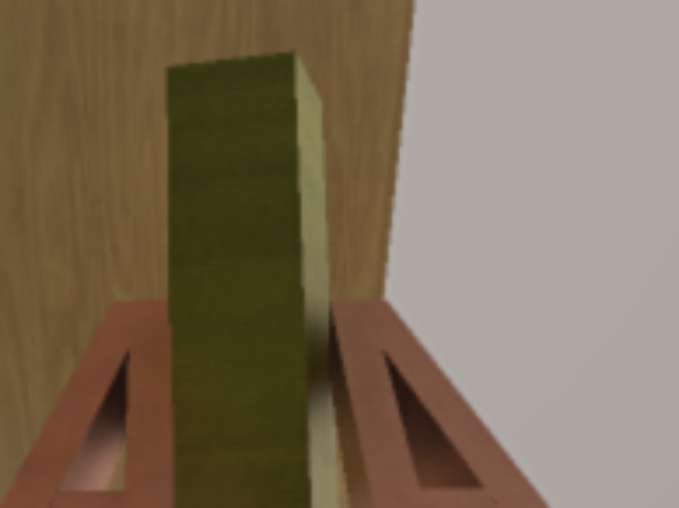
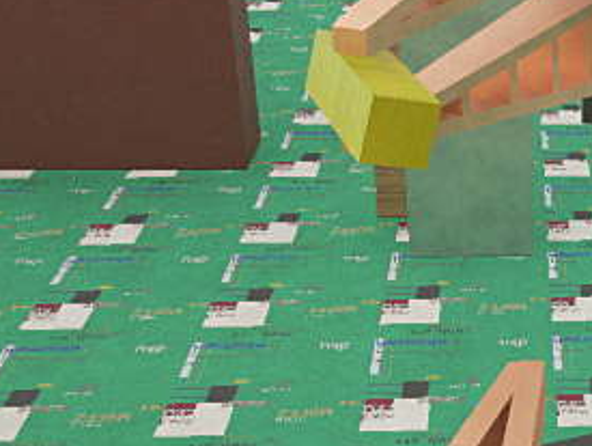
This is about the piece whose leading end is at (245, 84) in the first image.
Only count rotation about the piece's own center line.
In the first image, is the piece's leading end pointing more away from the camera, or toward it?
away
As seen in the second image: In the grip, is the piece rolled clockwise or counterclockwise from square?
clockwise
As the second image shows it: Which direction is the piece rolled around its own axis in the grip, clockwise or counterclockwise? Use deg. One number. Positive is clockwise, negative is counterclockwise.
16
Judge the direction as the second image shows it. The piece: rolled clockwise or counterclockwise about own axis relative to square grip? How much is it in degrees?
clockwise, 16°
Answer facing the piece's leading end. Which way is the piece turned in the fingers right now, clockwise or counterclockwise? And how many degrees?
clockwise, 16°
